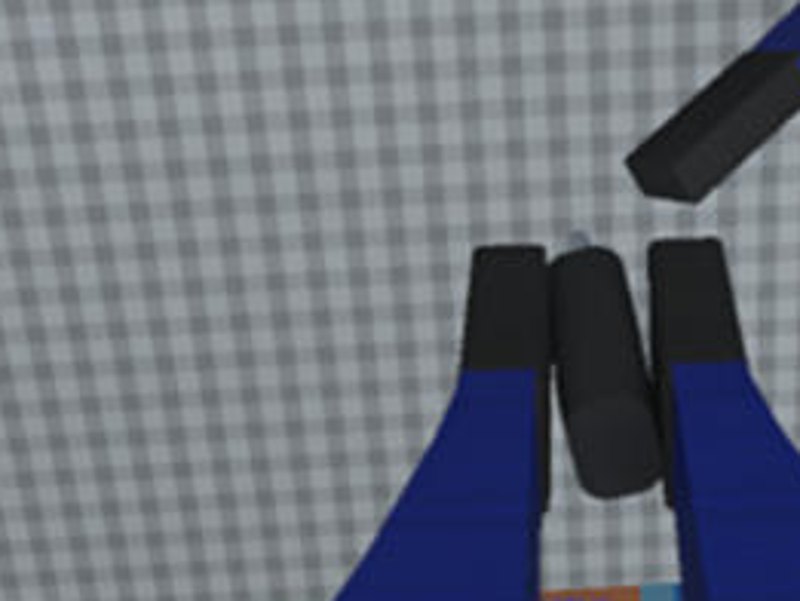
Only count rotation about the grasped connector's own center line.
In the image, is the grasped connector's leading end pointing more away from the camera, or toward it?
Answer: Away

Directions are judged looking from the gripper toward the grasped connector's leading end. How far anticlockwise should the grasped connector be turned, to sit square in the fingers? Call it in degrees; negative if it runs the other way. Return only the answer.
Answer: -11.4

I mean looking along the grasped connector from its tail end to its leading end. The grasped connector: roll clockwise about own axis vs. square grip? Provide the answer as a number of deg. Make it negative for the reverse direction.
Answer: -11.4
